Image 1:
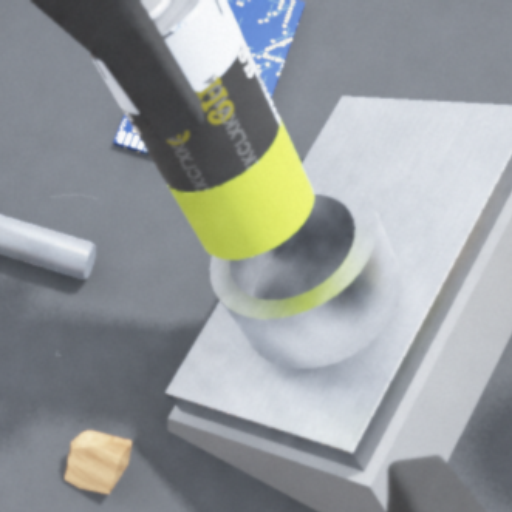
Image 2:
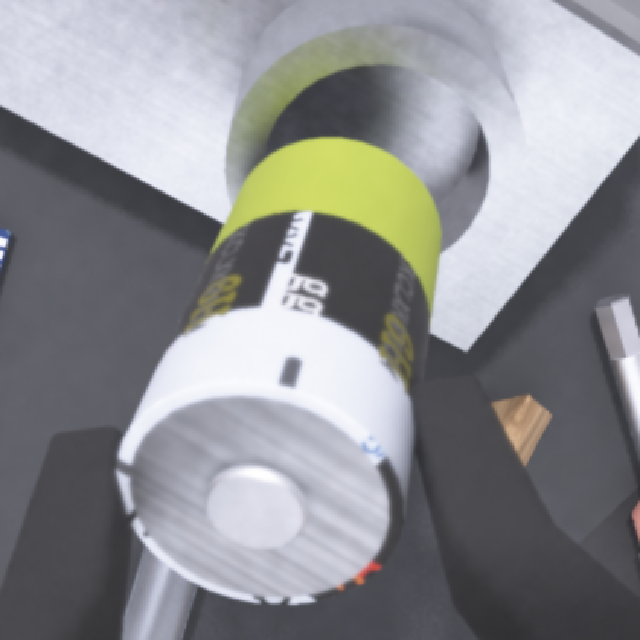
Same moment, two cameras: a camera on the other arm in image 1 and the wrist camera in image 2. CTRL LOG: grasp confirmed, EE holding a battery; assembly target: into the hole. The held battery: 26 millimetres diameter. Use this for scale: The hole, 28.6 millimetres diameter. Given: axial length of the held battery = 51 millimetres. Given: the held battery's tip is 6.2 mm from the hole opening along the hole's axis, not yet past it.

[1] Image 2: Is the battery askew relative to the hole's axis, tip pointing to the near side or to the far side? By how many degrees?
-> Near side, 1 degree
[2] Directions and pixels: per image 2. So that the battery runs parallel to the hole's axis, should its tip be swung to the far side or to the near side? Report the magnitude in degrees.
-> Far side, 1 degree
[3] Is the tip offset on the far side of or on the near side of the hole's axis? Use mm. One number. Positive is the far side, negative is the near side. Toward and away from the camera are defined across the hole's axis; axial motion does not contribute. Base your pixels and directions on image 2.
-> 5.0
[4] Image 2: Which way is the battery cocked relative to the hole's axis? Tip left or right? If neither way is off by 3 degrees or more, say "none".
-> Right
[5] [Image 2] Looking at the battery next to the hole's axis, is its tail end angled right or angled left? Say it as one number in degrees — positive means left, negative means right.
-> 8
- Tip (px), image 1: (257, 217)
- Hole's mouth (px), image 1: (290, 245)
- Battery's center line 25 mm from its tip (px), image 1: (207, 123)
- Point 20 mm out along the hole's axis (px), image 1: (256, 182)
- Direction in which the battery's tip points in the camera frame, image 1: [0.46, 0.58, 0.68]
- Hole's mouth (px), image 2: (375, 174)
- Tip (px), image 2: (336, 233)
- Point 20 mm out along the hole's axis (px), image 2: (380, 249)
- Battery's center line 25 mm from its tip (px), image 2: (303, 346)
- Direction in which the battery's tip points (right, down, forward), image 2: [0.15, -0.55, 0.82]
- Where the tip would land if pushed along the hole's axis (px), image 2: (336, 211)
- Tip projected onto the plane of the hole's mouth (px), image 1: (267, 235)
